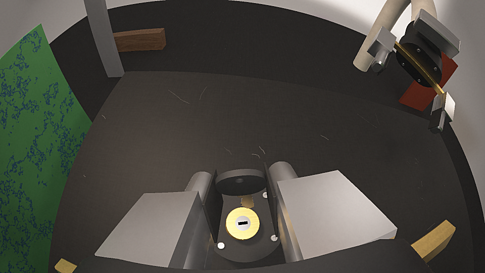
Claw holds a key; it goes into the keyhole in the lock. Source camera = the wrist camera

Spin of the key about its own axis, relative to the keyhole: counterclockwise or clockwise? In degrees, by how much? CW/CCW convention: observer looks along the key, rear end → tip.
Can't tell exactly from this view: probably between 22 degrees clockwise and 6 degrees counterclockwise. A closer look or another angle would help.

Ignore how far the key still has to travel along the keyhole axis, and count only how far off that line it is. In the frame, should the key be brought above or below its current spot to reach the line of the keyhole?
Below

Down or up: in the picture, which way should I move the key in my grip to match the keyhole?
down

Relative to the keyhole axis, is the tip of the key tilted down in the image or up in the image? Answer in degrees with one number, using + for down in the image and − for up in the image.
3

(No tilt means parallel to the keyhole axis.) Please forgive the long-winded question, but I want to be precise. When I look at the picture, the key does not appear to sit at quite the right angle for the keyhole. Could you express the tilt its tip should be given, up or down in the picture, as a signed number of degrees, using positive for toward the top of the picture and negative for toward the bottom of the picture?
+3°

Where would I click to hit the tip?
(248, 207)

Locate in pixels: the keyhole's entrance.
(242, 223)

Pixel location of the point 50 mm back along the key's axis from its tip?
(237, 172)

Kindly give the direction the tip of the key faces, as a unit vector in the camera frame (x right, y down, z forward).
[0.11, 0.61, 0.78]

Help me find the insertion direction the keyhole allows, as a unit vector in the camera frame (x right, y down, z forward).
[-0.12, 0.57, 0.81]

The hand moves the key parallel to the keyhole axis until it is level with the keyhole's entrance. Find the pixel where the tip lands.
(240, 218)

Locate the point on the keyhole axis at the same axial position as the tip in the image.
(251, 213)
